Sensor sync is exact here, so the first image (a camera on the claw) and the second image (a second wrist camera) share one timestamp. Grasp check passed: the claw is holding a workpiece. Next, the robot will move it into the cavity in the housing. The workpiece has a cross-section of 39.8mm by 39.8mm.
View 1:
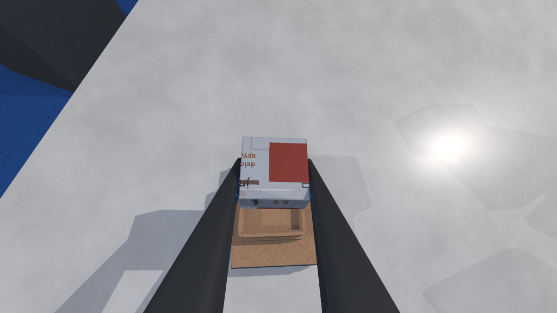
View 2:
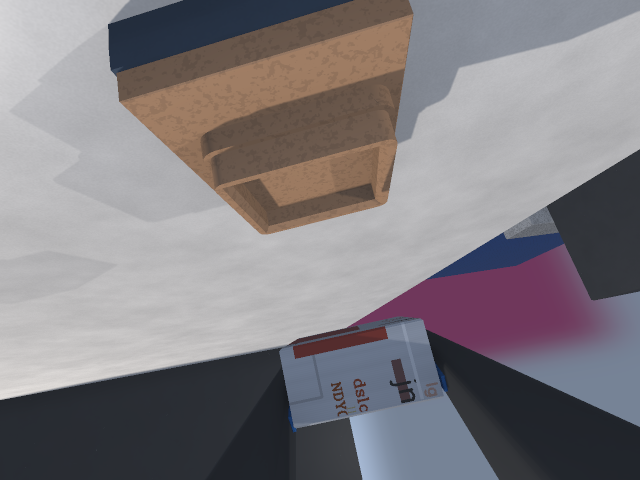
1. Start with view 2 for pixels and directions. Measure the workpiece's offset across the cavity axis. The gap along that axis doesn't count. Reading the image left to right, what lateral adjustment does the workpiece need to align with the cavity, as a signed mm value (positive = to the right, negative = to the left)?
-0.7 mm

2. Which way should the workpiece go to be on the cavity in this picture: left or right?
left

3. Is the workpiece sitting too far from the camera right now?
Yes

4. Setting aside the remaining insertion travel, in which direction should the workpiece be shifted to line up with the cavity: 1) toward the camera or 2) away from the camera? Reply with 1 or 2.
1

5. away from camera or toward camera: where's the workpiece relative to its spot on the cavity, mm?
away from camera, 4.9 mm

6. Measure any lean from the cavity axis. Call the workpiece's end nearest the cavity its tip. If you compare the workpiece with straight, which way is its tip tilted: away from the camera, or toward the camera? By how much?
Toward the camera, 4 degrees
